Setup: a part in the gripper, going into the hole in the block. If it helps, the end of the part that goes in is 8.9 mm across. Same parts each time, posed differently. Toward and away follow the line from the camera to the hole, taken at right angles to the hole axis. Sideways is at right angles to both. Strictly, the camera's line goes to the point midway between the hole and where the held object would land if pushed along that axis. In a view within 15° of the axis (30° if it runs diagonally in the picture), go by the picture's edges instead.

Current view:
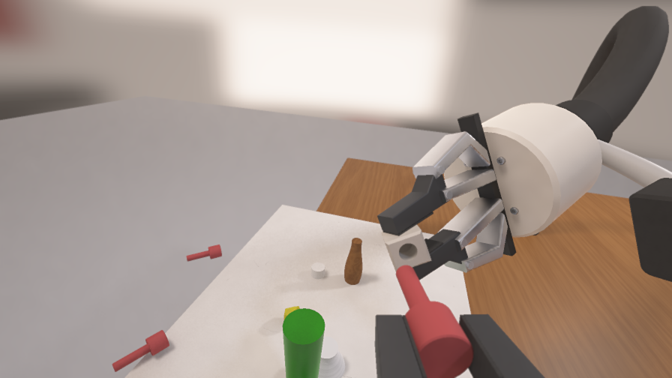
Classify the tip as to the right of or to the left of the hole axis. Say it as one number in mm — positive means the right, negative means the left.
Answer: -6
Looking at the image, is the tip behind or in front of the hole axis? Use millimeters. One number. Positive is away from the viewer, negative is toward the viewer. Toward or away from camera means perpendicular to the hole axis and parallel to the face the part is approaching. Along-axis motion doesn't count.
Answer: 3
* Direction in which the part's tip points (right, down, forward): [-0.05, -0.32, 0.95]
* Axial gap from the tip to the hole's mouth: 12 mm

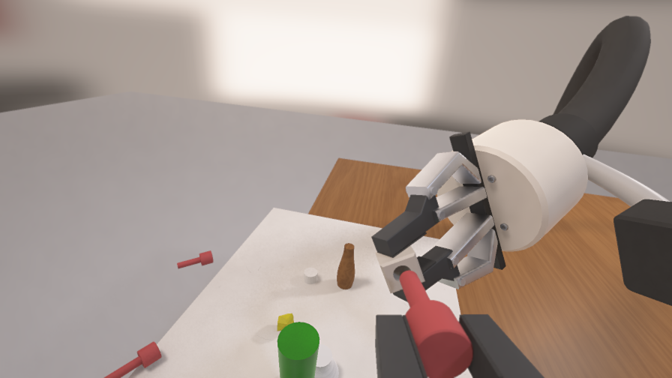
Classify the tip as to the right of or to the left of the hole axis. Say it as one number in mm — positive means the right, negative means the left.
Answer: 2
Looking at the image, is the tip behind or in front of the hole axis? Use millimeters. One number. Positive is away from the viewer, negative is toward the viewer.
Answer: -4
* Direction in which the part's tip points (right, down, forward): [0.00, -0.23, 0.97]
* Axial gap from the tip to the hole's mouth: 11 mm

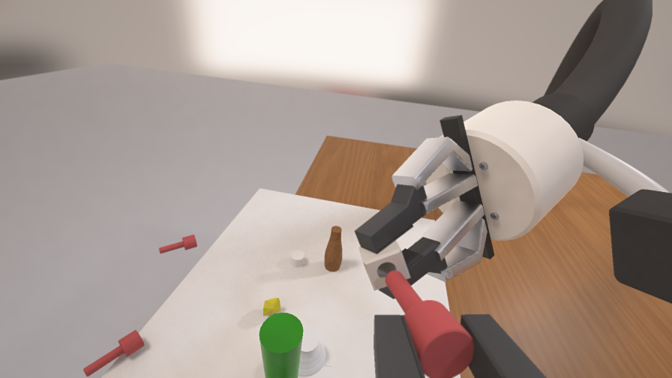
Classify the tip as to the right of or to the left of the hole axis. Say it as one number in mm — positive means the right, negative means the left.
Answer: 2
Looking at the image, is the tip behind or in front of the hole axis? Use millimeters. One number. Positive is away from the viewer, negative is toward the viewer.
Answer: 3
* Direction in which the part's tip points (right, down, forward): [-0.18, -0.23, 0.96]
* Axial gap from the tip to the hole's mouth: 4 mm

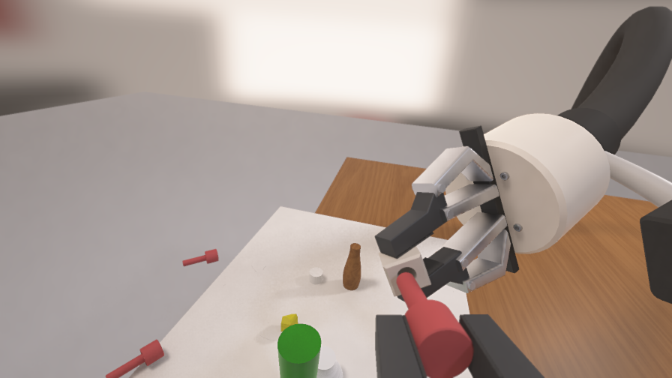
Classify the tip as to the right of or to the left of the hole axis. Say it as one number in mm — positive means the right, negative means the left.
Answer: -2
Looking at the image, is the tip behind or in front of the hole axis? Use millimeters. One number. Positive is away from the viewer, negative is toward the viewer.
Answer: 0
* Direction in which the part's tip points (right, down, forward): [-0.04, -0.20, 0.98]
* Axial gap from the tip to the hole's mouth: 2 mm

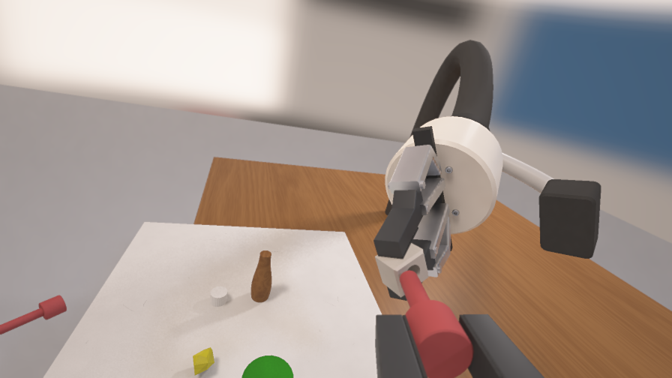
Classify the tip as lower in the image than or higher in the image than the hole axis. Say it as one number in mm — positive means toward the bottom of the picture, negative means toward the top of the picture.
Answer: 3
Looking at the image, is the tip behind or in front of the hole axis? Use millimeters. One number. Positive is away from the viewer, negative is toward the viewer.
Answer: -4
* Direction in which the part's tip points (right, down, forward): [0.00, -0.23, 0.97]
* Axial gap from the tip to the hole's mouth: 2 mm

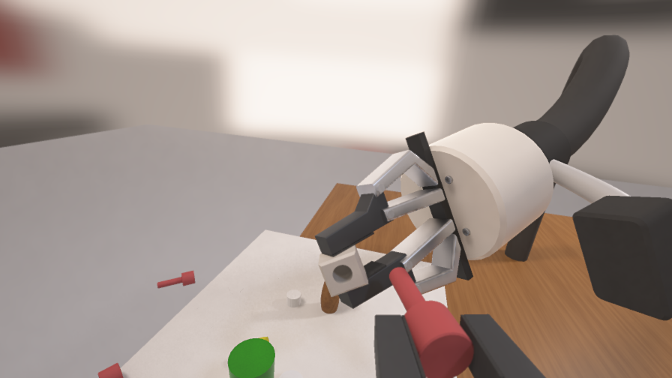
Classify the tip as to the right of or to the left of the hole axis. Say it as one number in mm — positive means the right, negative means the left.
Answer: 25
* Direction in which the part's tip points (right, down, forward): [-0.13, -0.28, 0.95]
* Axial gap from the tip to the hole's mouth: 1 mm

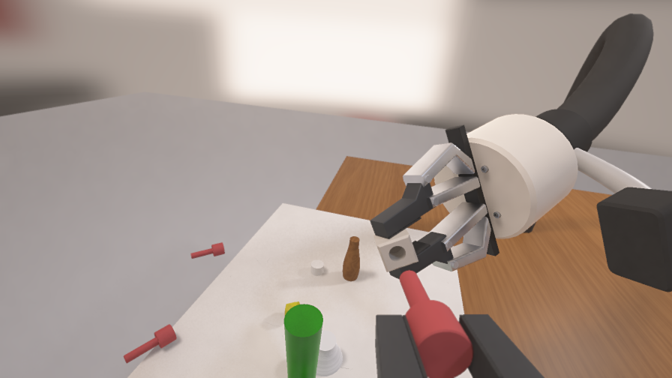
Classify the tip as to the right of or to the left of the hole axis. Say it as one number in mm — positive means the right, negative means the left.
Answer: 0
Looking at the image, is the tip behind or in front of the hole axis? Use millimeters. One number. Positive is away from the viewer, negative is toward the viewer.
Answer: 0
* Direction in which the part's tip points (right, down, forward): [0.00, -0.23, 0.97]
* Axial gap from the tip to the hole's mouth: 27 mm

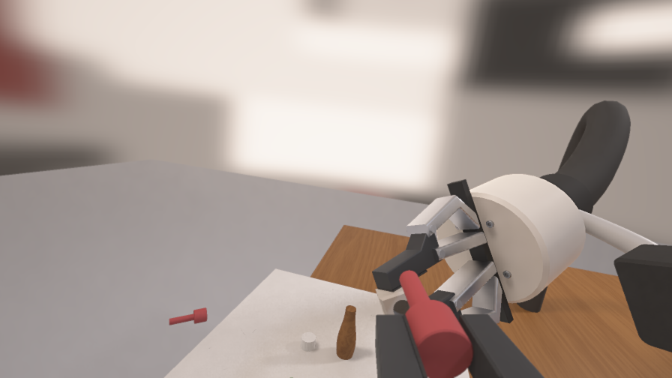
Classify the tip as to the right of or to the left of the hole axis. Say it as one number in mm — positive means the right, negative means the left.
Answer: 1
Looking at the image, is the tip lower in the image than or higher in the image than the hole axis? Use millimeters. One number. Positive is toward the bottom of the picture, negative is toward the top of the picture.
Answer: -18
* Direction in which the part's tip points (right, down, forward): [0.00, -0.23, 0.97]
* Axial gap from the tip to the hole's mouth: 9 mm
